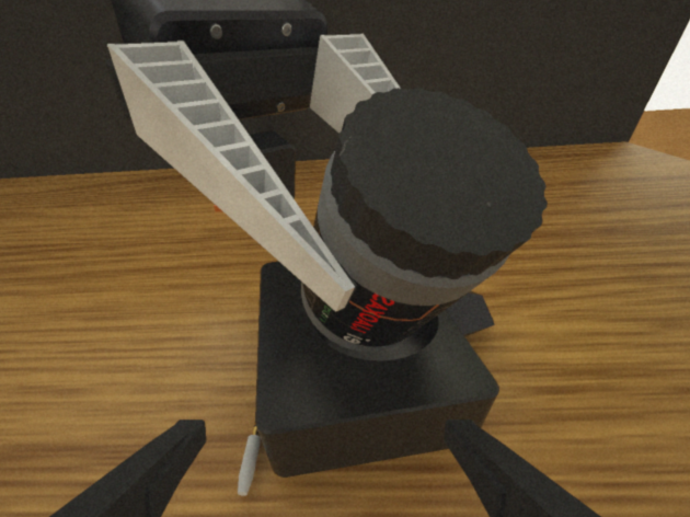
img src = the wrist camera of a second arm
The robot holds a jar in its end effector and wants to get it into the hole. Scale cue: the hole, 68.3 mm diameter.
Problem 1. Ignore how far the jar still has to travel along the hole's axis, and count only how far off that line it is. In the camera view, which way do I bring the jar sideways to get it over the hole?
To the right

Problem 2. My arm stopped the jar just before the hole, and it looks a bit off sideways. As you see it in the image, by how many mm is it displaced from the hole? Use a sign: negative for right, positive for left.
+7.2 mm

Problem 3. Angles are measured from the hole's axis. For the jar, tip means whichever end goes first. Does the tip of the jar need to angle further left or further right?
Further right

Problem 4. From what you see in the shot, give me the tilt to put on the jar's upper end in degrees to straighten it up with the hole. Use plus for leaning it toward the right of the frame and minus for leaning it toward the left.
-16°

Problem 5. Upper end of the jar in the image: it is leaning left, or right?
right

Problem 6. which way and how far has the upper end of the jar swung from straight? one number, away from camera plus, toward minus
-26°

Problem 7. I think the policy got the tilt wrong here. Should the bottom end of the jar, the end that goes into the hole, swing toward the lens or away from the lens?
toward

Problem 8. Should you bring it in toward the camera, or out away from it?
Out away from it

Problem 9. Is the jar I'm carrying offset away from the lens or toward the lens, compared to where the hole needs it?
It's offset toward the lens.

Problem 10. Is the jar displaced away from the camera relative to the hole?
No
